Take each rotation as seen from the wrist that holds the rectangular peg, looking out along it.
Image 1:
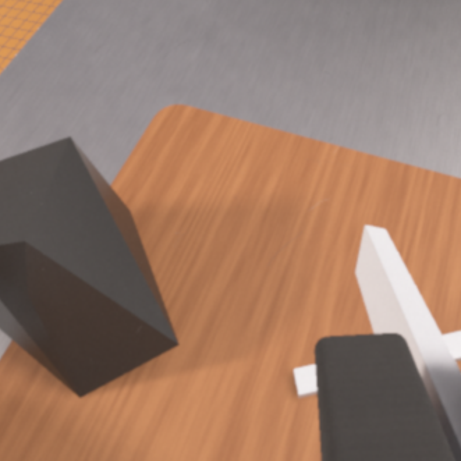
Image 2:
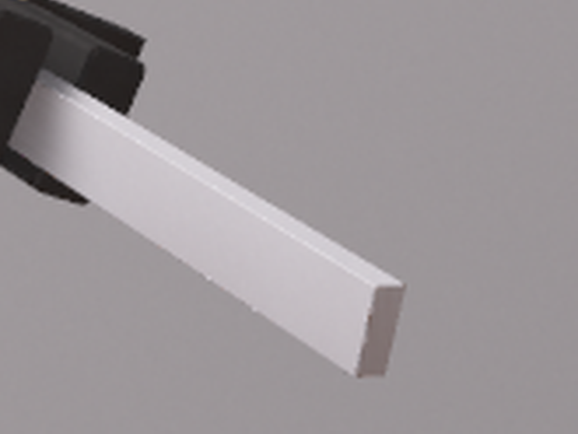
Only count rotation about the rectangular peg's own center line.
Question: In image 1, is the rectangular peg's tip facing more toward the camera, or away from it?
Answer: away

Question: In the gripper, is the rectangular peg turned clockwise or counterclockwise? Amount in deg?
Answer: clockwise, 15 degrees

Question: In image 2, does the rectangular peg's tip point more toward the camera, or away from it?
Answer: toward

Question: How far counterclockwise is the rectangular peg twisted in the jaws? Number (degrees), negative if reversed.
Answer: -15
